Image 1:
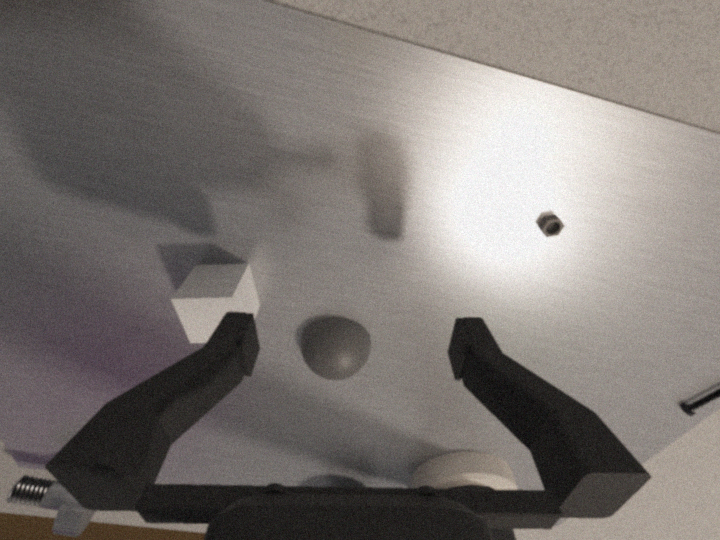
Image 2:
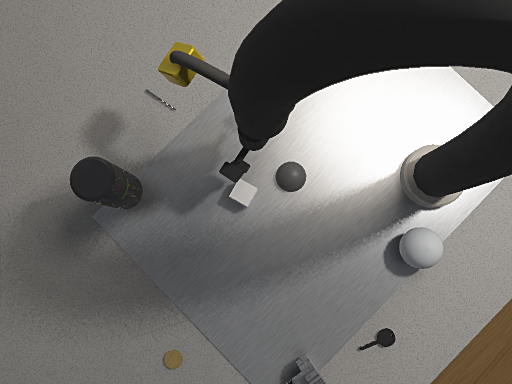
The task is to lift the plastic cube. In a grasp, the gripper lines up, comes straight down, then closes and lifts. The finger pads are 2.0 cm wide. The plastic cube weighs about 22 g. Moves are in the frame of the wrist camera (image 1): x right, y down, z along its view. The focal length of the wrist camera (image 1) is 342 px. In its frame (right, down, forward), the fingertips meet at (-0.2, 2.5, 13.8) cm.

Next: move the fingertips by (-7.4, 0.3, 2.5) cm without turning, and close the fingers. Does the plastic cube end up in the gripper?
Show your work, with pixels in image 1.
Open fingertips: (116, 327) and (282, 331)
Their height above the table: 3.5 cm
Way in: clear.
Between the pads: nothing. They close 0.6 cm short of it.
Answer: No

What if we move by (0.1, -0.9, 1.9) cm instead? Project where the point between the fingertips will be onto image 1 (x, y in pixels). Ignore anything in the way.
(357, 305)

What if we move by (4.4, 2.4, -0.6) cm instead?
(468, 398)
